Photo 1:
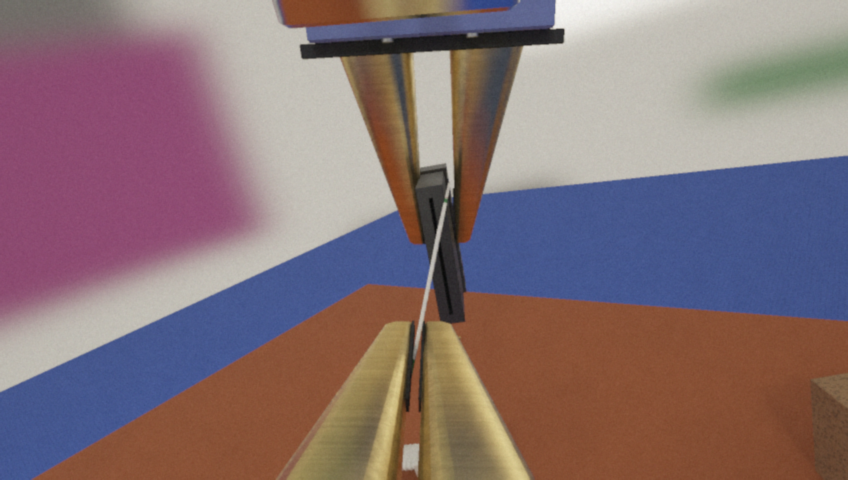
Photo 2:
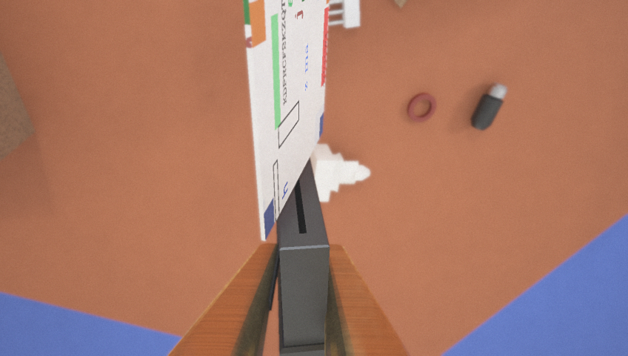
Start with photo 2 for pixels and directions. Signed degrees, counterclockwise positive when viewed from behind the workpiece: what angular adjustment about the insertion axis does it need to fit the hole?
+20.6
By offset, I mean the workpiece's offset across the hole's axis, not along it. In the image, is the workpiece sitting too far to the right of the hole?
Yes
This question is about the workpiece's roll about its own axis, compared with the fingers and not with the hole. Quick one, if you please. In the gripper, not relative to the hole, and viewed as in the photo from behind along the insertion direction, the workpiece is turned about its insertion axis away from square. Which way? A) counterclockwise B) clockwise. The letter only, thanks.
B
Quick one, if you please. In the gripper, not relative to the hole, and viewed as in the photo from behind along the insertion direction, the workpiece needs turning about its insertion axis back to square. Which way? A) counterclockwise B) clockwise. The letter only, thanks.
A
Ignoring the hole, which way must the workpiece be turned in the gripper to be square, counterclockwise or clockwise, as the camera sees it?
It must be turned counterclockwise in the gripper.
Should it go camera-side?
No.
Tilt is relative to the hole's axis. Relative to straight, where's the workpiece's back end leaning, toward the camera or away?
It's leaning toward the camera.
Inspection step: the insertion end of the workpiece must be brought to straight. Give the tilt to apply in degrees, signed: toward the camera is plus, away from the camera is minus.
3.9°
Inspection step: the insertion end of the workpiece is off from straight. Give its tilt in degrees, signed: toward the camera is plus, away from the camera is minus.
-3.9°
